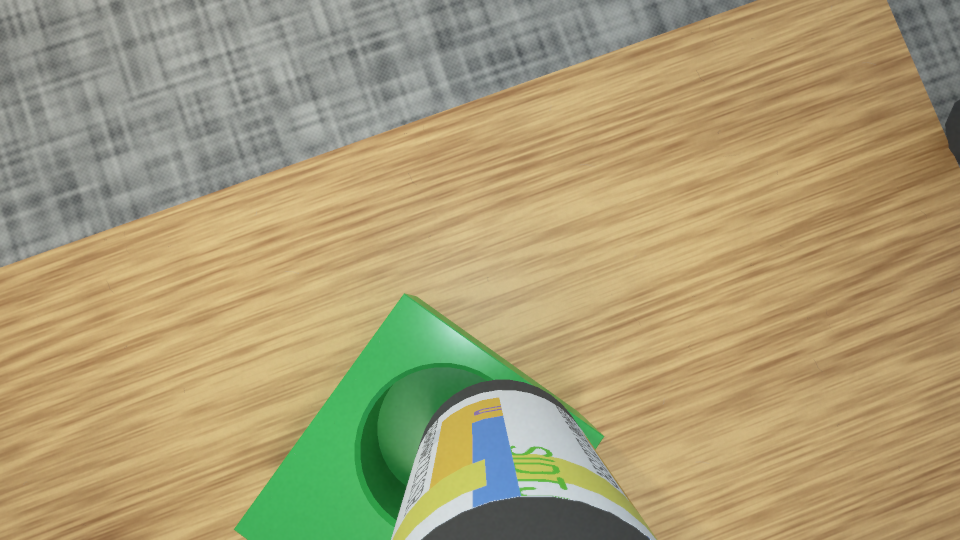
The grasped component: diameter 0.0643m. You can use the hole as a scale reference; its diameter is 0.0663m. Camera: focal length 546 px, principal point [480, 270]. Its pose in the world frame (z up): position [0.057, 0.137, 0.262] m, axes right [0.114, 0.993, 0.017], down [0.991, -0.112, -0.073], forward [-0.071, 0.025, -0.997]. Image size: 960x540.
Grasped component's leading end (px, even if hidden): [501, 462]
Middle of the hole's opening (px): [441, 450]
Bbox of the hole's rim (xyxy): [359, 367, 523, 535]
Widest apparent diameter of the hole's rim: 168 px
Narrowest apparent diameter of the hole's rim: 163 px
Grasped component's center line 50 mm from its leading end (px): [511, 523]
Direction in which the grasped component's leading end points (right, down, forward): [-0.02, 0.00, 1.00]
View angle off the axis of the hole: 14.4°
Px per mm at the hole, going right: 2.5
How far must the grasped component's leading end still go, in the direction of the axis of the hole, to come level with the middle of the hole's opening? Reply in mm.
Can't tell exactly from nearly end-on: probably 0 to 20 mm. A look from the side would settle it.
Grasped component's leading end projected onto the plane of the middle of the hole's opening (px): [500, 454]
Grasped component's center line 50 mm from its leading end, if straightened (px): [511, 510]
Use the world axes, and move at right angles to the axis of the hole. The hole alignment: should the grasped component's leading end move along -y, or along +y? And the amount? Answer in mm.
-y, 23 mm
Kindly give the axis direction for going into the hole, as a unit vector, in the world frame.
[0.00, 0.00, -1.00]
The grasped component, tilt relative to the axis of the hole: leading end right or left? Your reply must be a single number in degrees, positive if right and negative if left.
0.0
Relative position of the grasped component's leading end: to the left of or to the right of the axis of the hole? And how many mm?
Right, 23 mm
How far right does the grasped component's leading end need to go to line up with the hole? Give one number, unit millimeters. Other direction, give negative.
-23
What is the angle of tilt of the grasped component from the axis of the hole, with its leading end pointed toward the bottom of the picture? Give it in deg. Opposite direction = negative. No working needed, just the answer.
-4.2
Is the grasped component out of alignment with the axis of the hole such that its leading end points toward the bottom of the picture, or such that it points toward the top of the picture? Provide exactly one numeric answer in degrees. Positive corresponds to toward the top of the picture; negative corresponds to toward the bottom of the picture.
4.2
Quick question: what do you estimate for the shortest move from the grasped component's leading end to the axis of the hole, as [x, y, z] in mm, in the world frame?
[-4.2, -23.1, 0.0]
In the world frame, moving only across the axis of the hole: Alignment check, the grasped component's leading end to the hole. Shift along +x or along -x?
-x
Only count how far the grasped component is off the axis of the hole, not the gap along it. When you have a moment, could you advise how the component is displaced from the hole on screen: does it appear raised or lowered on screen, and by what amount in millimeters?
Lowered, 2 mm
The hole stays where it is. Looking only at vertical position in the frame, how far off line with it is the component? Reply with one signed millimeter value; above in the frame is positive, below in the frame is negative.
-2 mm
